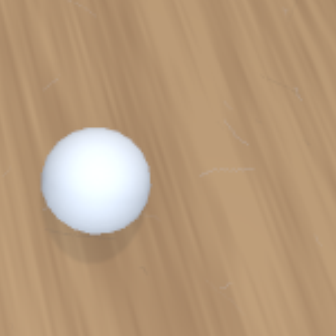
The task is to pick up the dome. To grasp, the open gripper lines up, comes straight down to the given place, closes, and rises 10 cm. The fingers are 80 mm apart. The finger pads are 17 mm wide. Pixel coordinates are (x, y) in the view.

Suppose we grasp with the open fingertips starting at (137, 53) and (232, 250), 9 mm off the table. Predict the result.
The fingers miss it, and close on air.
